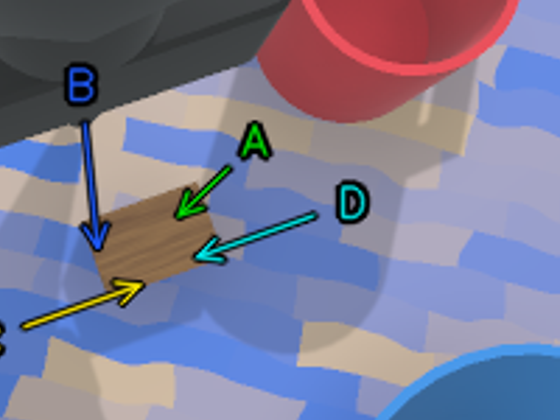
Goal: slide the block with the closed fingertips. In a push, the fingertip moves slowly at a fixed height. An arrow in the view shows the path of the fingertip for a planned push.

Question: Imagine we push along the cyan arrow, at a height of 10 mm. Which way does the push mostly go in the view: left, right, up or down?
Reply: left

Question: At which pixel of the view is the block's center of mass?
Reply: [151, 241]

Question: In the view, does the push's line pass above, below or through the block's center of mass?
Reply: Below it

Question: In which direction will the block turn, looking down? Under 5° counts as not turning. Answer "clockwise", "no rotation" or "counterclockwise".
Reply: clockwise
